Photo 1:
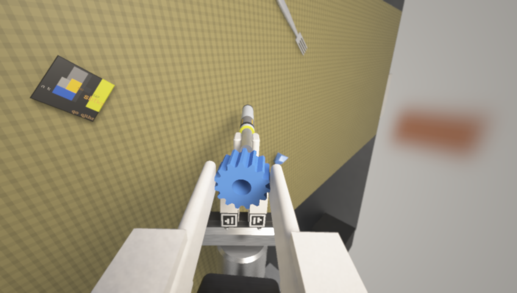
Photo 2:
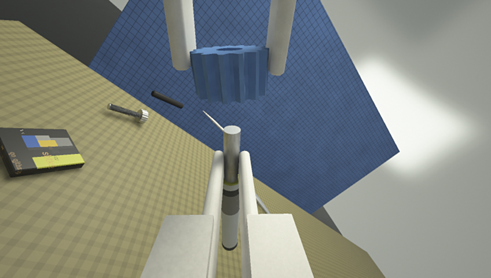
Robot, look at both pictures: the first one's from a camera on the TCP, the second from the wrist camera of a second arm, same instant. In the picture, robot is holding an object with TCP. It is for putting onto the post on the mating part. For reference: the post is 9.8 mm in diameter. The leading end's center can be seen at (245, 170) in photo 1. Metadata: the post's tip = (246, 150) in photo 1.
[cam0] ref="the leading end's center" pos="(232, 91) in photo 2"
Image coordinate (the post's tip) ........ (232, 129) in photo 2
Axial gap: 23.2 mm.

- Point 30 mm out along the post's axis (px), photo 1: (245, 172)
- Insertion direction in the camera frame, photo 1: [-0.04, -0.44, 0.90]
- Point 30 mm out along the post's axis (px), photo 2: (233, 75)
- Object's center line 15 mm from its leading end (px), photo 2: (229, 57)
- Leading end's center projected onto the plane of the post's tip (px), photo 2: (231, 132)
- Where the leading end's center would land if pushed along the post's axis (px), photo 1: (245, 154)
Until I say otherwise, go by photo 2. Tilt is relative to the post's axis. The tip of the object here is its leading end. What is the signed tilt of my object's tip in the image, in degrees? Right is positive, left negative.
5°
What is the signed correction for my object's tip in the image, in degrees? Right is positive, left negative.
-5°
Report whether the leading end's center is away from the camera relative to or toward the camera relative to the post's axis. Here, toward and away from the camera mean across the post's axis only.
Toward
